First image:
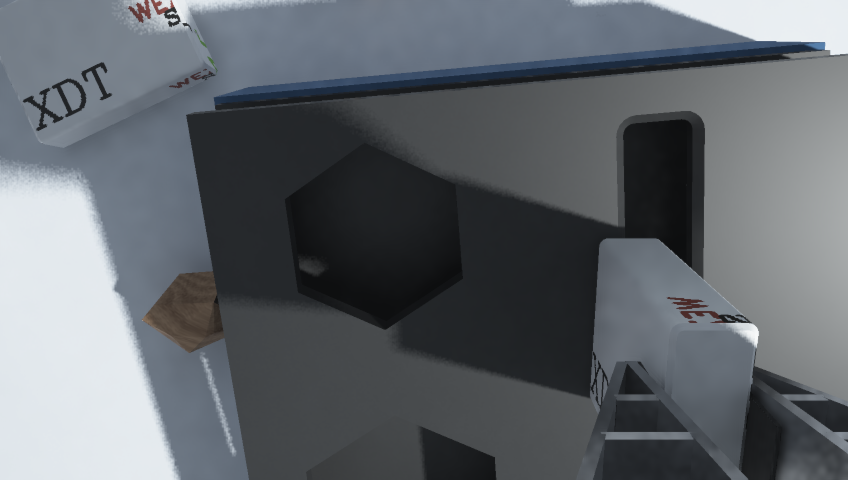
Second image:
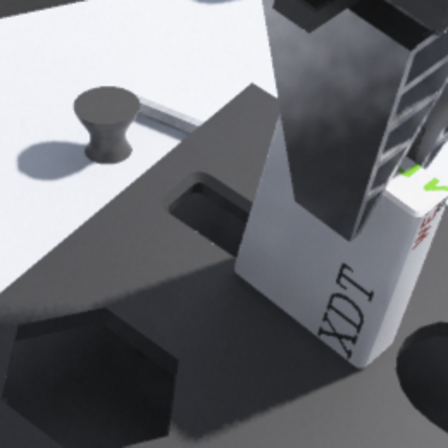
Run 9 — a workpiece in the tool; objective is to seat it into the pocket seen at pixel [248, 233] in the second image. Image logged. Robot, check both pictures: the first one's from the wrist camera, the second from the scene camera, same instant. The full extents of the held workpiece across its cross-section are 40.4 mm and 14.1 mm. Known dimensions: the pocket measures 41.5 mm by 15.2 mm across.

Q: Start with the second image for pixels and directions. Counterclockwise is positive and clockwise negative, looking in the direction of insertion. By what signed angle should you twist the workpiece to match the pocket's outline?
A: +5°
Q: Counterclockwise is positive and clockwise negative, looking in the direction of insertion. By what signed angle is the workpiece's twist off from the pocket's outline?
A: -5°
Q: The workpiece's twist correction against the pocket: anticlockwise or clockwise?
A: The twist correction is anticlockwise.
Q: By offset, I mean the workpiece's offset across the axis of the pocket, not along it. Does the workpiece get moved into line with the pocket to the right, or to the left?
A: left
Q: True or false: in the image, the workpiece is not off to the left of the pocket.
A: True
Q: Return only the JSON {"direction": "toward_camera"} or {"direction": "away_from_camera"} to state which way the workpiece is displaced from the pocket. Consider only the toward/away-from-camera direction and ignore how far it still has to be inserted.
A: {"direction": "toward_camera"}
